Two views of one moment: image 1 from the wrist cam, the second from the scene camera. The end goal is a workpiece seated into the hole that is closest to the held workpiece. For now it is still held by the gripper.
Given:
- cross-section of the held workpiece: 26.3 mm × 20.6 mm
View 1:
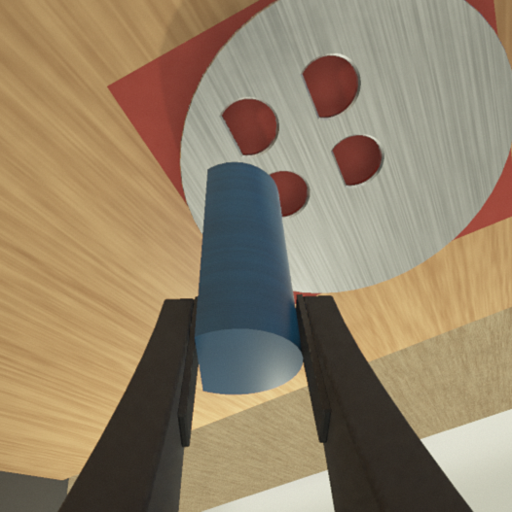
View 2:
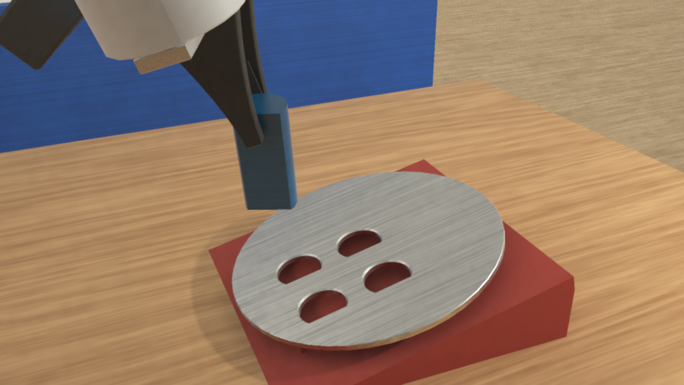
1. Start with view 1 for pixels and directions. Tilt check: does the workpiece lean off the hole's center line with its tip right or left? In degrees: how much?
4° right
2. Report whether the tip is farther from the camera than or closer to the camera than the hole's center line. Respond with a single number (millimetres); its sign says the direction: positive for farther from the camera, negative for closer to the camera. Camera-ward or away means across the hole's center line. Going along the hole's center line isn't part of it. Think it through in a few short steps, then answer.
View 1: tip at [234, 198], hole at [248, 128]
View 2: tip at [271, 200], hole at [322, 305]
Let g be the gap along the axis, d the offset away from view 1's camera, and s the offset to the right in view 1
s ≈ -9.2 mm
In view 1 it looks 18.9 mm out along the axis: 0.33 g + 0.94 d + 0.07 s = 18.9
In view 2 it looks 57.0 mm out along the axis: 0.77 g - 0.09 d + 0.63 s = 57.0
Solving: g = 80.7 mm, d = -7.5 mm
Answer: -7.5
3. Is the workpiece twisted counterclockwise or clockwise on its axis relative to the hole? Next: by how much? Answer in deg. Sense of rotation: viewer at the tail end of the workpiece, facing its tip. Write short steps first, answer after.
Across its tip, its midline runs from [200, 199] to [269, 198]
Matched to the hole, that would run from [204, 210] to [266, 186]
So it's rolled about 26° clockwise
Answer: 26° clockwise
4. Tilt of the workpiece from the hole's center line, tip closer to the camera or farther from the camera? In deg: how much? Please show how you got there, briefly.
If it were straight, the workpiece would be seen about 29° from end-on
It's seen about 39° from end-on
Its tail end leans 39 - 29 = 10° farther from the camera, so its tip points closer to the camera
Answer: 10° closer
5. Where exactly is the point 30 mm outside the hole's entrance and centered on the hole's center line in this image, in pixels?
[253, 152]
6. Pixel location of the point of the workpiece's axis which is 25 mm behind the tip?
[235, 260]
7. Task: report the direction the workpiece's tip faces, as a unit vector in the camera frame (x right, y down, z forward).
[-0.03, -0.67, 0.74]
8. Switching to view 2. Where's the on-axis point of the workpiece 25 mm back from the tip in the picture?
[265, 158]
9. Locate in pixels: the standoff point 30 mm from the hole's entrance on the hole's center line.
[309, 264]
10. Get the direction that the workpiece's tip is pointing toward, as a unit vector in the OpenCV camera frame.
[0.05, 0.82, 0.57]
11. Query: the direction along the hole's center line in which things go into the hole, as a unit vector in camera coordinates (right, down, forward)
[0.22, 0.83, 0.51]
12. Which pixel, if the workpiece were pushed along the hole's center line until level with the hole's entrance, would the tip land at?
[311, 318]
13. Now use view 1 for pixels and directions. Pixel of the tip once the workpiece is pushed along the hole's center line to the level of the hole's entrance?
[226, 118]
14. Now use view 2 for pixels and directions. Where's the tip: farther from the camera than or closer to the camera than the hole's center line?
Closer
